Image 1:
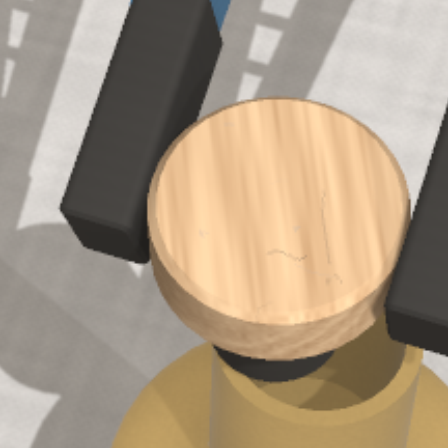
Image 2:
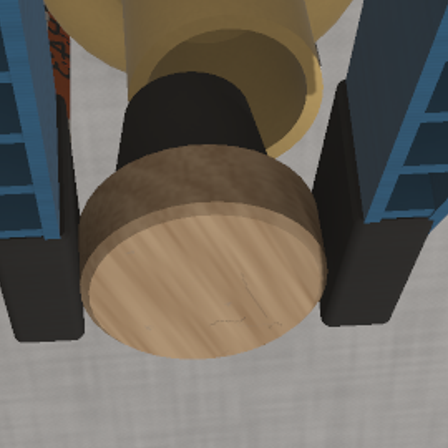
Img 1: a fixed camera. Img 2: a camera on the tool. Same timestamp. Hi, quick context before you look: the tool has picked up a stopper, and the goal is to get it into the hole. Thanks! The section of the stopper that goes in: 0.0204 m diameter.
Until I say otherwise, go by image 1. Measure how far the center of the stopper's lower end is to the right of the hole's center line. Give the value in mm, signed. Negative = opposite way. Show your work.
Leading end at (274, 320), hole at (318, 334)
Gap along the axis ≈ 2.4 mm
Pushed straight in, it lands at (274, 331)
Its miss has a component of 44.7 px to the left
Scale that way ≈ 8.38 px/mm
Offset = 44.7 / 8.38 = 5.3 mm
Answer: -5.3
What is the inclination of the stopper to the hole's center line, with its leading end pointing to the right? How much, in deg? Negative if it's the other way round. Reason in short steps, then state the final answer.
Leading end at (274, 320)
20 mm back along its center line: (277, 239)
If it were straight, that would be at (282, 224)
The difference has a component of 3.8 px to the left
At about 9.0 px/mm, that's 3.8 / 9.0 = 0.4 mm
Its back end leans asin(0.4 / 20) = 1° that way, so its leading end points to the right
Answer: 1
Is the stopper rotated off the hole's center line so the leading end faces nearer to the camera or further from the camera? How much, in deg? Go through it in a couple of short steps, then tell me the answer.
If it were straight, the stopper would be seen about 33° from end-on
It's seen about 27° from end-on
Its back end leans 33 - 27 = 6° nearer to the camera, so its leading end points further from the camera
Answer: 6° further
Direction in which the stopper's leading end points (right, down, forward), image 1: [0.08, 0.49, 0.87]
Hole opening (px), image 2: (225, 97)
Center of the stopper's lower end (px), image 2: (186, 119)
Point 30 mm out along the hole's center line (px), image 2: (249, 259)
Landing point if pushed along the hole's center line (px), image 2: (185, 108)
